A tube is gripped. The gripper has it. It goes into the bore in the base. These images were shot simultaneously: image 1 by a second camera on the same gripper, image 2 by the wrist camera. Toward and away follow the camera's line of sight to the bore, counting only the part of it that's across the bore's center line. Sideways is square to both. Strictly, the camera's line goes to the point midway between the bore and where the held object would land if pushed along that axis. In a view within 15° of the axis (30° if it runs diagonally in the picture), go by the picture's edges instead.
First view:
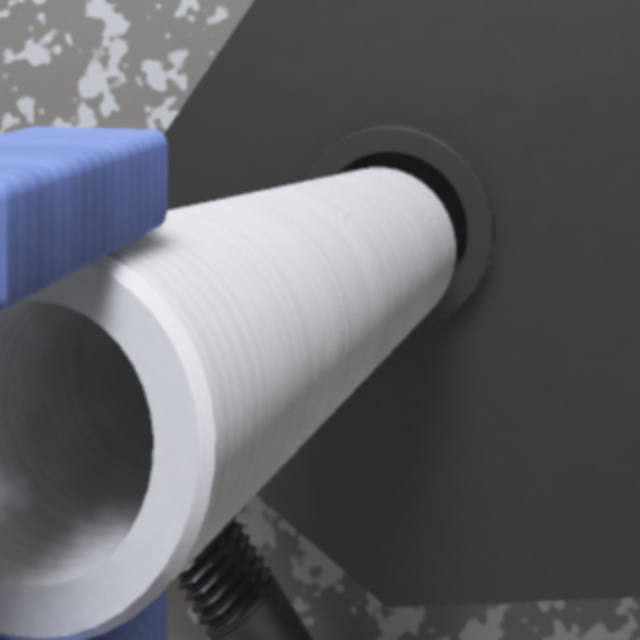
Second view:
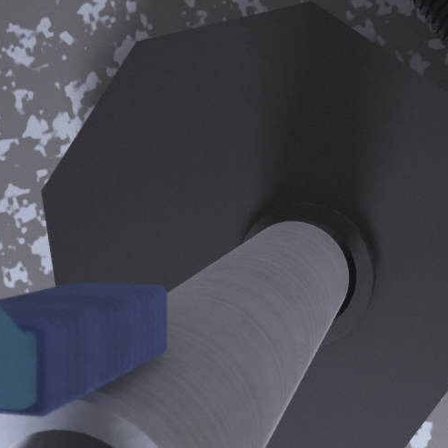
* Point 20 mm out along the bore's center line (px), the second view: x=285, y=283
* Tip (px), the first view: x=378, y=247
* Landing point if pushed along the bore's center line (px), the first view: x=389, y=234

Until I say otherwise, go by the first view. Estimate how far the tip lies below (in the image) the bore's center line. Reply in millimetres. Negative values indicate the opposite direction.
1.3
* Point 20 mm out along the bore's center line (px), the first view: x=370, y=253
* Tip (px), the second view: x=294, y=275
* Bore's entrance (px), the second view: x=302, y=275

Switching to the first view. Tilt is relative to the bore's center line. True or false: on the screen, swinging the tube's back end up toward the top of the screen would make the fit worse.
True

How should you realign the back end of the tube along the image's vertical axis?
Tilt it down
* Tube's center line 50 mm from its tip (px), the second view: x=243, y=331

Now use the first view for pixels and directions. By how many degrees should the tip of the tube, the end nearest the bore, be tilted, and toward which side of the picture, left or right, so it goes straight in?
2° to the left

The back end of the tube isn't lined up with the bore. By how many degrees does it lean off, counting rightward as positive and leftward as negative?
-2°
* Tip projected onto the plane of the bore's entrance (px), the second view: x=303, y=271
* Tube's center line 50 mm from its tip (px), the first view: x=299, y=291
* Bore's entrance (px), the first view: x=391, y=228

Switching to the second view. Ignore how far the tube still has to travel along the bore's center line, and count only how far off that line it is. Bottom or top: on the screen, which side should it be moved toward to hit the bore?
bottom

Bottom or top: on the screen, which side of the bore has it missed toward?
top
